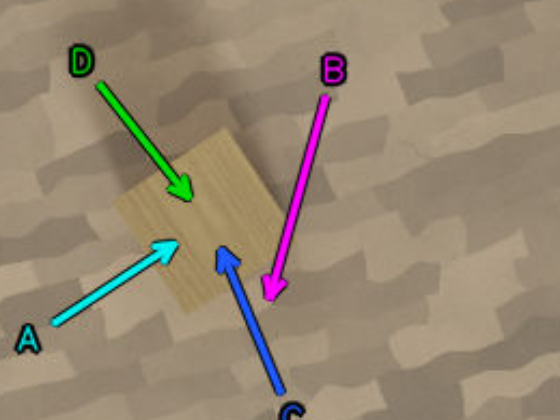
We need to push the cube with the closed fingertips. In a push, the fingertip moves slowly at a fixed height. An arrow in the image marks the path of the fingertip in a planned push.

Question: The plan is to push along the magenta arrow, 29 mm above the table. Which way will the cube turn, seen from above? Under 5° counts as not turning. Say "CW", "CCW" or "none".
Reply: CW
